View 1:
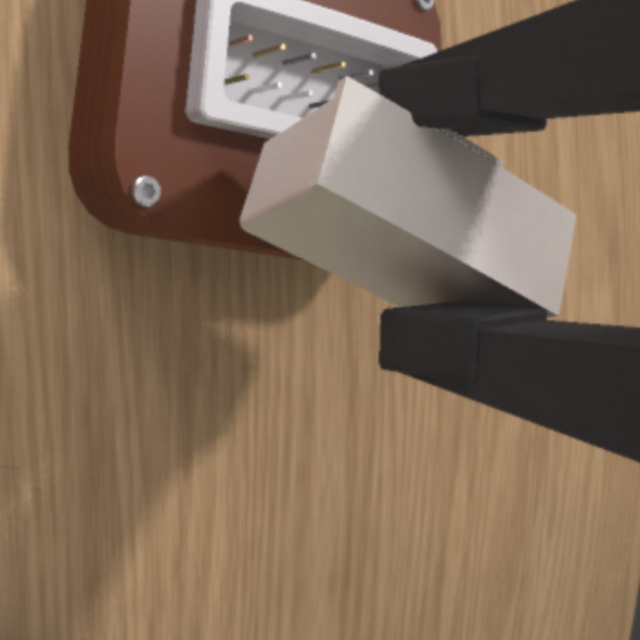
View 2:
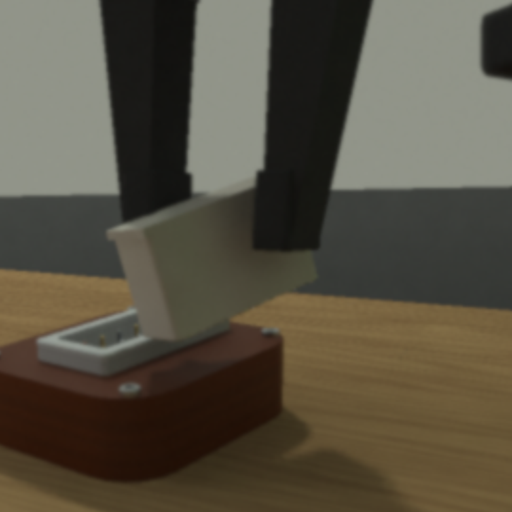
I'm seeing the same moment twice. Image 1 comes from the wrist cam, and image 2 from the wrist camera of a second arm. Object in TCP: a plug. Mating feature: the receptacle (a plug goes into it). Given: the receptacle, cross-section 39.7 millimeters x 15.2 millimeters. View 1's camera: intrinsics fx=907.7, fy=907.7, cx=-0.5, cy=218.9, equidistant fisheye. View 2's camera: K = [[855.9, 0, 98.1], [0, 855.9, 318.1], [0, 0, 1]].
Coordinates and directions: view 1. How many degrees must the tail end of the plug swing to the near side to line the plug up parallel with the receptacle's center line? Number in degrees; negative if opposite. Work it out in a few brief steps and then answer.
If it were straight, the plug would be seen about 40° from end-on
It's seen about 35° from end-on
Its tail end leans 40 - 35 = 5° to the near side, so its leading end points to the far side
Final answer: -5
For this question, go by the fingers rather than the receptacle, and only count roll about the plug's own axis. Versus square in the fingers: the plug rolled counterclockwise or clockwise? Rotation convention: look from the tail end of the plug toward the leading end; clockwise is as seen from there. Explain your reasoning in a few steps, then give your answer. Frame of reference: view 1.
Across its leading end, its midline runs from (349, 282) to (373, 194)
Square in the fingers, that would run from (366, 286) to (355, 190)
So it's rolled about 25° clockwise
Final answer: clockwise
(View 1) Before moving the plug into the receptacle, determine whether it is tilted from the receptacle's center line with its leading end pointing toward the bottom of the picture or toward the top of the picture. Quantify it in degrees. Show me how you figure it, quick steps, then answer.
Leading end at (361, 238)
20 mm back along its center line: (442, 207)
If it were straight, that would be at (457, 240)
The difference has a component of 34.7 px toward the top of the picture
At about 7.73 px/mm, that's 34.7 / 7.73 = 4.5 mm
Its tail end leans asin(4.5 / 20) = 13° that way, so its leading end points toward the bottom of the picture
Final answer: 13° down
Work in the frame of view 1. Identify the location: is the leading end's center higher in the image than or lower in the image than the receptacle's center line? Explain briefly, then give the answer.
Leading end at (361, 238), receptacle at (333, 77)
Gap along the axis ≈ 6.6 mm
Pushed straight in, it lands at (334, 237)
Its miss has a component of 160.0 px toward the bottom of the picture
Scale that way ≈ 6.51 px/mm
Offset = 160.0 / 6.51 = 24.6 mm
Final answer: lower
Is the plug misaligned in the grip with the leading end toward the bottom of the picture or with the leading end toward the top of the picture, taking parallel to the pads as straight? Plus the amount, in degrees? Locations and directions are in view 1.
12° down
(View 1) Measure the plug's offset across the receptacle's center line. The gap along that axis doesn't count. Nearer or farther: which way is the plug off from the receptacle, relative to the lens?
Nearer
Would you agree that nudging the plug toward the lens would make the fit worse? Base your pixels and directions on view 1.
Yes
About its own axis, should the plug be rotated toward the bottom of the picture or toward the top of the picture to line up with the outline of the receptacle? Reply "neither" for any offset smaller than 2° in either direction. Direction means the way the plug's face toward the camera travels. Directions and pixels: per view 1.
down
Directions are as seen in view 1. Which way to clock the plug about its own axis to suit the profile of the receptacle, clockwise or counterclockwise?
counterclockwise
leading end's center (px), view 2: (231, 307)
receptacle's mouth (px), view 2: (137, 324)
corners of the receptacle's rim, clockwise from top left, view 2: (54, 338), (164, 303), (213, 310), (104, 349)
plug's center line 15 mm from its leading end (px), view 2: (213, 241)
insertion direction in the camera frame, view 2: [0.05, 0.97, 0.25]
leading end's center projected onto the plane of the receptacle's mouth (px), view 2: (231, 336)
